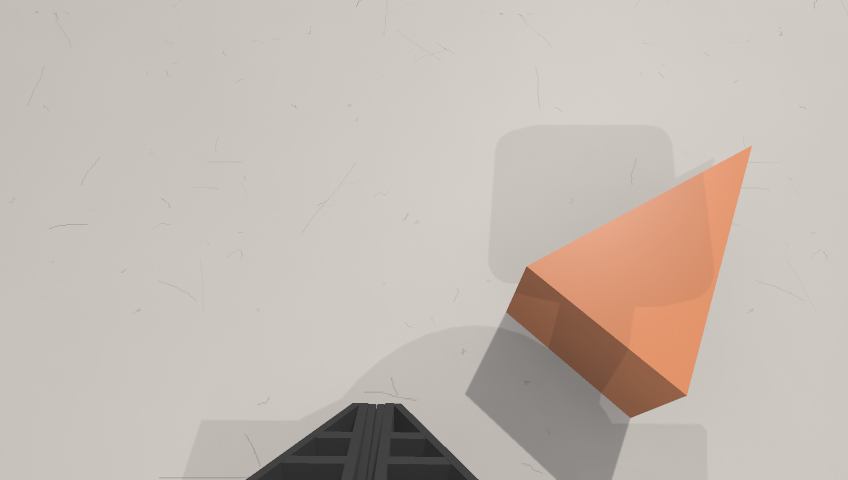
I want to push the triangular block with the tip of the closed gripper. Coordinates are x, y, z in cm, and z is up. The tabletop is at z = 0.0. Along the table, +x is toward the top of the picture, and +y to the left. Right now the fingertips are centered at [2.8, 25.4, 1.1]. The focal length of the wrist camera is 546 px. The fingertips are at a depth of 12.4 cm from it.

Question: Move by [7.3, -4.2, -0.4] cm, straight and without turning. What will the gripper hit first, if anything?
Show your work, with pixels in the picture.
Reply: Path of the gripper's tip: [377, 419] to [530, 160]
Height above the table: 1.1 cm to 0.7 cm
After 4.0 cm, a finger hits the triangular block at [521, 278].
Answer: The triangular block
